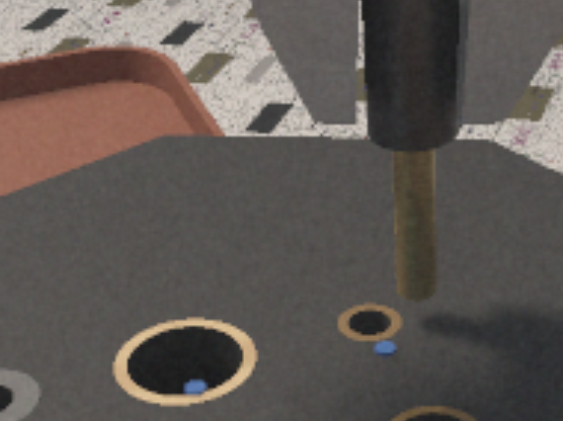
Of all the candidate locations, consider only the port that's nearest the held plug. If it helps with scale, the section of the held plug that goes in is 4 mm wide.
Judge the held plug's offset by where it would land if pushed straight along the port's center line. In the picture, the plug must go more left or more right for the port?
More left
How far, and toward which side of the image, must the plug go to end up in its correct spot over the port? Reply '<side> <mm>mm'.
left 4.8mm
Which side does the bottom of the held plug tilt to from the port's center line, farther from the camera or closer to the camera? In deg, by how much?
0°
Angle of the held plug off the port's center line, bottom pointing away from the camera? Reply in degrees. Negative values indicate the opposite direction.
0
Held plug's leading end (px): (417, 293)
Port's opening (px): (369, 322)
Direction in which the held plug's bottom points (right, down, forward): [0.06, 0.82, 0.58]
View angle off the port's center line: 55°
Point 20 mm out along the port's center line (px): (364, 144)
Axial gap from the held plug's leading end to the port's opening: 3.1 mm
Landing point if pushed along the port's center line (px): (417, 319)
